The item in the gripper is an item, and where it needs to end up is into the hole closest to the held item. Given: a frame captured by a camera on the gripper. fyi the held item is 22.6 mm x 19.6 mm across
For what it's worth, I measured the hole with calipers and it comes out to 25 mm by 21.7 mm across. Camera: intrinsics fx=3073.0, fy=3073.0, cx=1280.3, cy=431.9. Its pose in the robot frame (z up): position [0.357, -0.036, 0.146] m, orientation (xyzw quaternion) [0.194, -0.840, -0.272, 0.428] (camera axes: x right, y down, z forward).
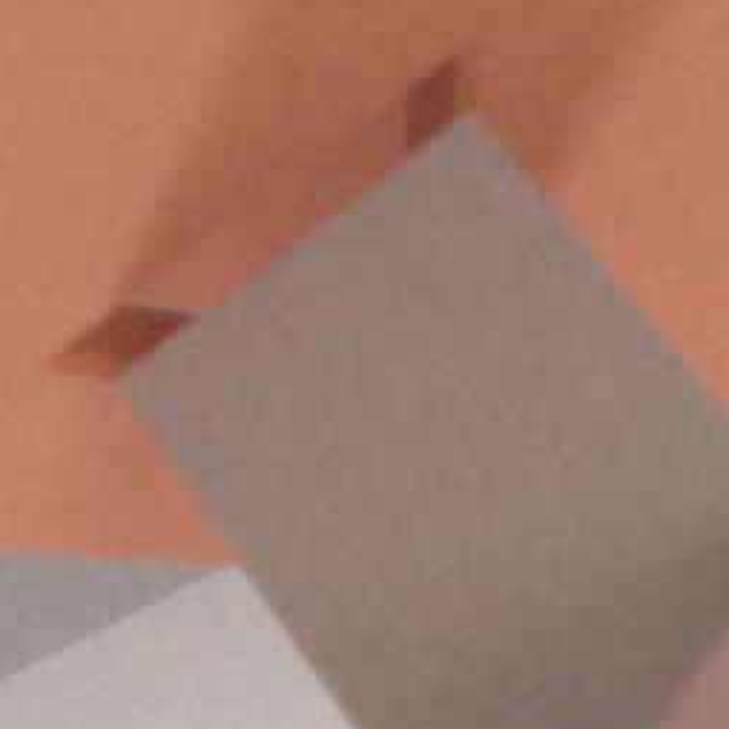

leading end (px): [344, 296]
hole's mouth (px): [334, 280]
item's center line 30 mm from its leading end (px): [633, 670]
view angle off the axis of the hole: 48 degrees
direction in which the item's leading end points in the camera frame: [-0.61, -0.62, 0.49]
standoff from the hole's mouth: 1.8 mm
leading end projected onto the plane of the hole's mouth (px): [328, 276]

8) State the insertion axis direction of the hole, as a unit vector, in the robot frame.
[0.00, 0.00, -1.00]

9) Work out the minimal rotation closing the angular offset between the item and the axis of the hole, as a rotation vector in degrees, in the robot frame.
[0, 0, 0]

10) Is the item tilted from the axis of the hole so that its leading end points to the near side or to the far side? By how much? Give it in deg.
0 degrees
